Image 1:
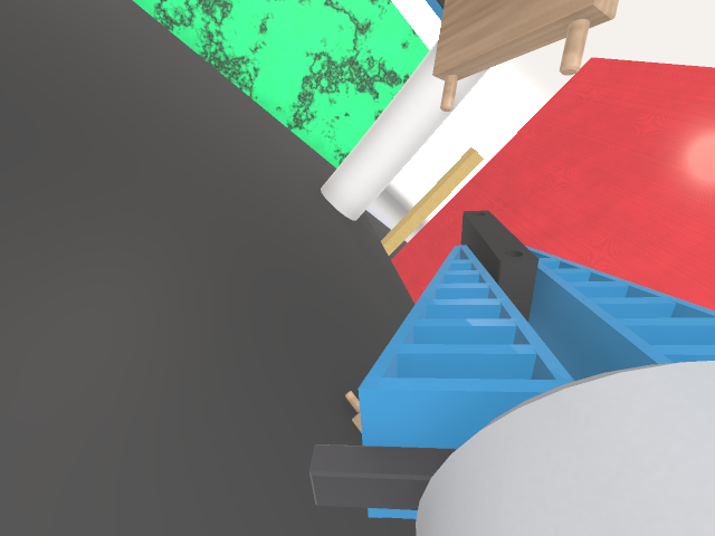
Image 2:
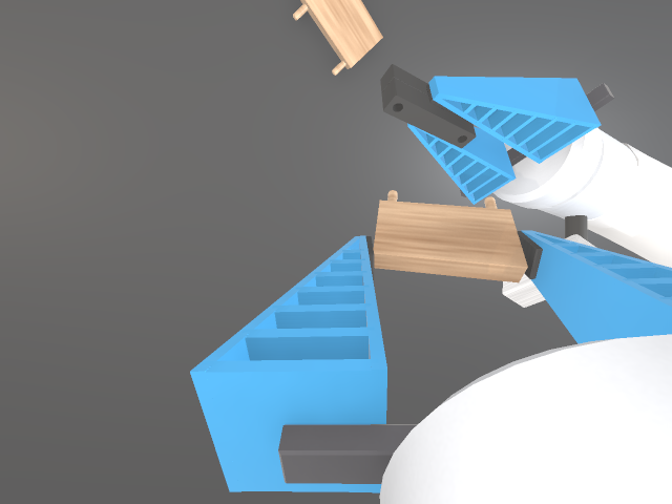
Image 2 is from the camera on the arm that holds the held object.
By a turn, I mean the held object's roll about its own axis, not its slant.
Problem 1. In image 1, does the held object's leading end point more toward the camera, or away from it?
Toward

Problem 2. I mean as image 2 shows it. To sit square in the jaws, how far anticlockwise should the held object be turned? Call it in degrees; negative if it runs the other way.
1

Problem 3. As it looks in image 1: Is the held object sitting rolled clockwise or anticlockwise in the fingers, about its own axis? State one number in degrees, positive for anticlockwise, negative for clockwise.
1

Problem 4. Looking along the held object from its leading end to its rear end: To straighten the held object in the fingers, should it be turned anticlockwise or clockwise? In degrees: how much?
1 degree clockwise
